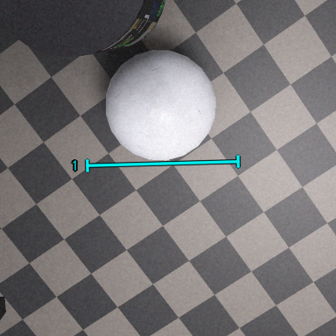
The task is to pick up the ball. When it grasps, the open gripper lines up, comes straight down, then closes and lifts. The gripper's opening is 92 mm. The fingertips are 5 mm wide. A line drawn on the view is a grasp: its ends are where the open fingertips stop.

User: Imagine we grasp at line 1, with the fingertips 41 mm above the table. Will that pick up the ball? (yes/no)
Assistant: no
